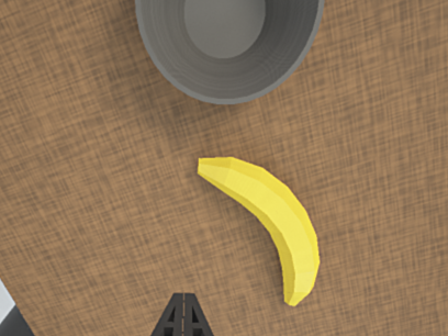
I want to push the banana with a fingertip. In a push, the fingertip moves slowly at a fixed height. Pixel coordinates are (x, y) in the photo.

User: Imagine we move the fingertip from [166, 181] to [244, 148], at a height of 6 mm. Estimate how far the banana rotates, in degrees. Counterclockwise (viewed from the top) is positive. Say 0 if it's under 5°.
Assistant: -22
